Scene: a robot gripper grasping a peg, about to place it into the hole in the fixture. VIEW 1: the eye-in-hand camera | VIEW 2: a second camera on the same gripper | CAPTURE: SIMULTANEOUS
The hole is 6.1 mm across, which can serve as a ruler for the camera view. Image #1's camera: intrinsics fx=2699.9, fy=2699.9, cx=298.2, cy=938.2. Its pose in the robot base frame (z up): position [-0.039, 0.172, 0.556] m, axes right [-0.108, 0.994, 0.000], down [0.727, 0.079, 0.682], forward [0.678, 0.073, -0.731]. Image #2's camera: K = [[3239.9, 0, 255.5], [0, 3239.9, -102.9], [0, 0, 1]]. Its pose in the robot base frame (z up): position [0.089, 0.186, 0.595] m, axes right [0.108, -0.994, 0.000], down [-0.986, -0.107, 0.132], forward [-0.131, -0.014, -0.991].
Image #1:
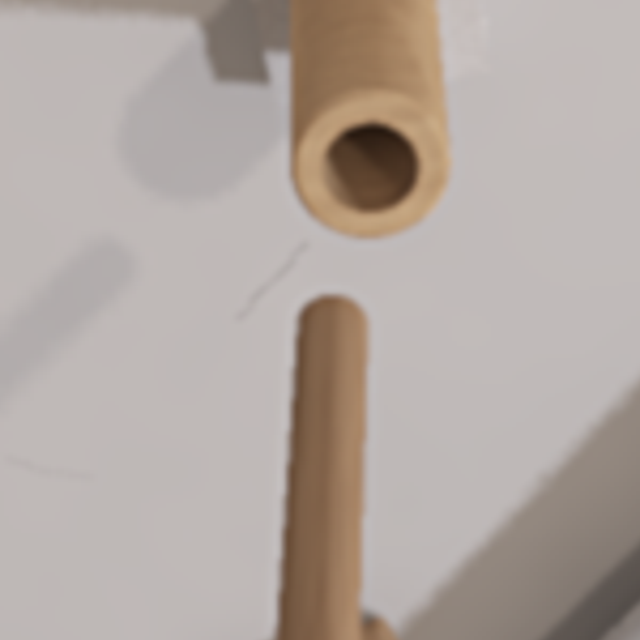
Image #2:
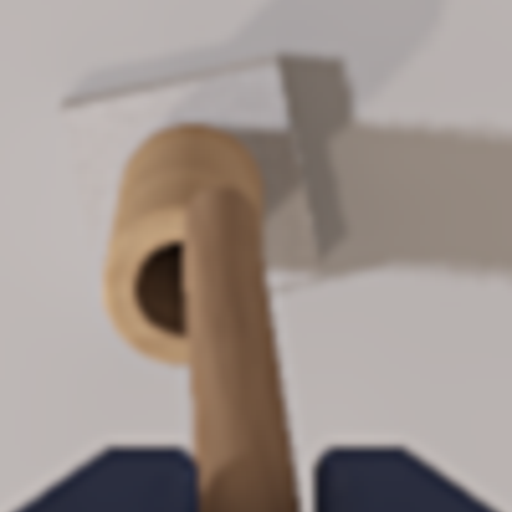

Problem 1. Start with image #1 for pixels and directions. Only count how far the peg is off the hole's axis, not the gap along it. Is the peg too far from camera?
Yes

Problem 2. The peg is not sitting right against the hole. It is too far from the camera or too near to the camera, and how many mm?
Too far from the camera, by 6 mm.

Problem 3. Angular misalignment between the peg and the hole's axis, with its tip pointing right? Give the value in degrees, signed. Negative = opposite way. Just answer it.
2
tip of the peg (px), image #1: (332, 326)
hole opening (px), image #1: (370, 168)
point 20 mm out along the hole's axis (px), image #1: (377, 336)
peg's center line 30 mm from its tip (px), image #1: (318, 620)
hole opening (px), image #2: (183, 288)
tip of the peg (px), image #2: (220, 223)
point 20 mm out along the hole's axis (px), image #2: (175, 379)
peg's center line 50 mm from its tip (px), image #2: (247, 487)
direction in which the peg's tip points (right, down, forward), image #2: [-0.03, -0.13, 0.99]
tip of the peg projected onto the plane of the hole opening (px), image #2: (222, 191)
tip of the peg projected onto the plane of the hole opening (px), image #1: (331, 257)
